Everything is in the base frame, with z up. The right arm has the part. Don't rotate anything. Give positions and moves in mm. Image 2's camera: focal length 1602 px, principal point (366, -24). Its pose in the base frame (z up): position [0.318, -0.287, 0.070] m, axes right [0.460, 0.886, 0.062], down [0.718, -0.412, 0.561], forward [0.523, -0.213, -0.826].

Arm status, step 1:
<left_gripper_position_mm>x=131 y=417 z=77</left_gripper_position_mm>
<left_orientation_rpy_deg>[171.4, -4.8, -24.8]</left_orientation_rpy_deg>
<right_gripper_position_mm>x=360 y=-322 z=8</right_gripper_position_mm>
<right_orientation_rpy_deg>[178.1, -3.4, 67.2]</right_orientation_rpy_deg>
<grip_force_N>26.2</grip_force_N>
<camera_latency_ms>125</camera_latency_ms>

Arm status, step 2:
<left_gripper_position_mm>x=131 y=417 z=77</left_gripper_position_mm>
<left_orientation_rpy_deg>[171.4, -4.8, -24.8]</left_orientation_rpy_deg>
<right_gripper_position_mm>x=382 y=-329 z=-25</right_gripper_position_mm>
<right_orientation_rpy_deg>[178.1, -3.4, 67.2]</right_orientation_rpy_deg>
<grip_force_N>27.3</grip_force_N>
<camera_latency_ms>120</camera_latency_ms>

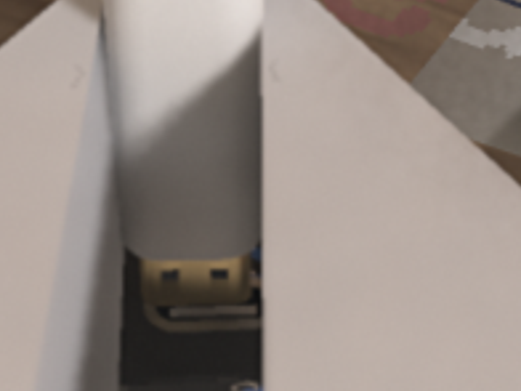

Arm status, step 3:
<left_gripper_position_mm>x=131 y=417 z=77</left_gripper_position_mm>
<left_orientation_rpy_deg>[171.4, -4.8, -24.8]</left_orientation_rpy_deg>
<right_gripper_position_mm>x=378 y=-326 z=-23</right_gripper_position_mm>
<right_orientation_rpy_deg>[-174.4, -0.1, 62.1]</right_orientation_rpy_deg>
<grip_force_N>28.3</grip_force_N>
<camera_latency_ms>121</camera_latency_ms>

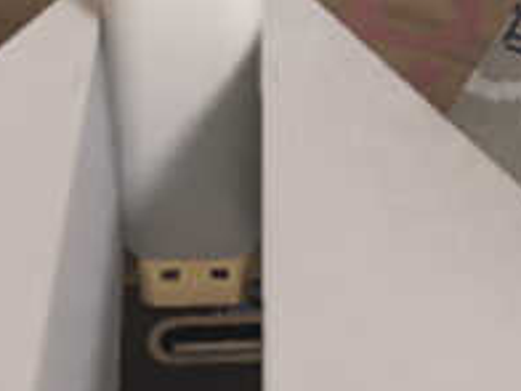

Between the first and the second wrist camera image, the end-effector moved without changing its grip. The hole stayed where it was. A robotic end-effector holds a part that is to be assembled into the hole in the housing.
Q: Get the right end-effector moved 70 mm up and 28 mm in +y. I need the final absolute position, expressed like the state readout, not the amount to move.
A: x=378 y=-298 z=47

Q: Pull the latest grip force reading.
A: 28.3 N

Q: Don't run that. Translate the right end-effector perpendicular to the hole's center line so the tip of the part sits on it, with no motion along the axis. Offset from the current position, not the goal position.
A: x=1 y=1 z=0
